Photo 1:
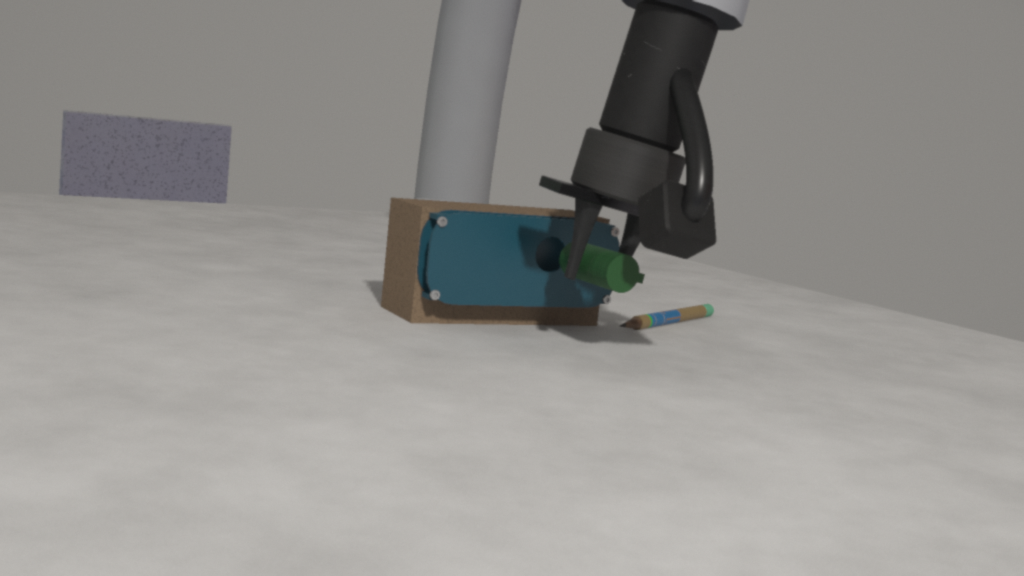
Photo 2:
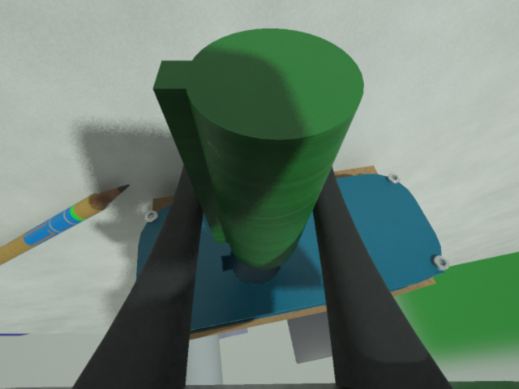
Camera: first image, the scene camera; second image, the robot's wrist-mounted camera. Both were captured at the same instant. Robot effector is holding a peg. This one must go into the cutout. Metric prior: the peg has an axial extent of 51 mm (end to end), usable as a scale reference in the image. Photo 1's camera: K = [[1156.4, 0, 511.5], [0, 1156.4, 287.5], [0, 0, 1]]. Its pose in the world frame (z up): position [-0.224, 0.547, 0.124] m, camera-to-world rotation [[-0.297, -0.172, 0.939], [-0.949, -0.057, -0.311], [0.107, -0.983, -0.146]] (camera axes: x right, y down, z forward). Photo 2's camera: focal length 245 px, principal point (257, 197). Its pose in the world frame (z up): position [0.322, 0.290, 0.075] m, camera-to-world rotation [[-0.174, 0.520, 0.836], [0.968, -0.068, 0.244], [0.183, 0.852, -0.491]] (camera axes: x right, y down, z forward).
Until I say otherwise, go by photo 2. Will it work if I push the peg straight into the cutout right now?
Not yet. Roll the peg 9.9 degrees counterclockwise, as seen from its tail end. Move the peg 2.1 mm left and 1.8 mm to the far side. Then guide it straight in.
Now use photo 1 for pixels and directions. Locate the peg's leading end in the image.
(575, 258)
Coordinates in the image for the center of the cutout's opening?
(551, 254)
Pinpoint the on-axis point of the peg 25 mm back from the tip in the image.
(598, 266)
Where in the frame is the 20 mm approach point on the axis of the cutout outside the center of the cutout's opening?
(568, 260)
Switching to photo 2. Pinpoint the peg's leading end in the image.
(262, 234)
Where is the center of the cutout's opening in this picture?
(255, 257)
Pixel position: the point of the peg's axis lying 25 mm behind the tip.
(266, 190)
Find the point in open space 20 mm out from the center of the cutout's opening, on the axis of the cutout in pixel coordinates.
(255, 240)
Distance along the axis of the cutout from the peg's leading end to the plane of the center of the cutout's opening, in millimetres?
30.7 mm
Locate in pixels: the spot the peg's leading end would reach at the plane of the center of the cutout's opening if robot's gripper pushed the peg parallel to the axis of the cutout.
(260, 262)
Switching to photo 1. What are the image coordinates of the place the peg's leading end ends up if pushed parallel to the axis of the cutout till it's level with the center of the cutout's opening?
(549, 250)
